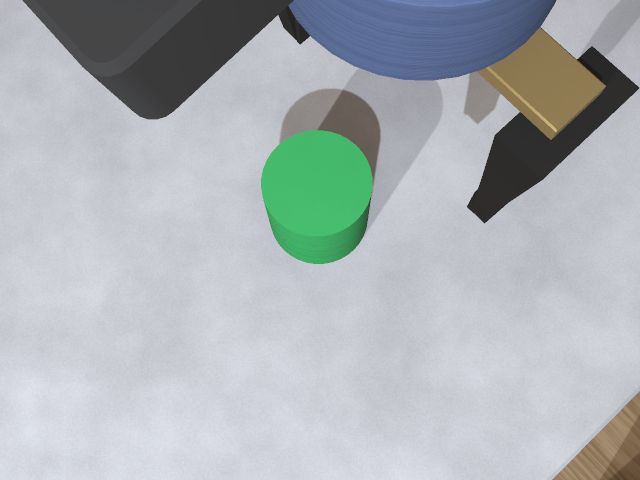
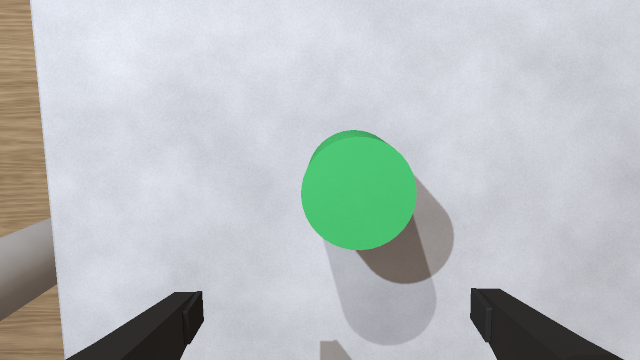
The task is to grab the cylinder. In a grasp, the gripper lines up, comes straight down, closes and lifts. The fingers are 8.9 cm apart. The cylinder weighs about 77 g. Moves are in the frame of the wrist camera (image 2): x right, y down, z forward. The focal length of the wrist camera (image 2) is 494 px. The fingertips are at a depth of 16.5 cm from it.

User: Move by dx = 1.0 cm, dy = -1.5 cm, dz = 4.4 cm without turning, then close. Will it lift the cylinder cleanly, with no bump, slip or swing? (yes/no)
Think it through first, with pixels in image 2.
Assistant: Open fingertips: [251, 243] and [461, 240]
Their height above the table: 4.4 cm
Way in: clear.
The fingers overlap it by 0.7 cm from their tips.
They only catch its edge, so the first finger pushes it aside.
Answer: no
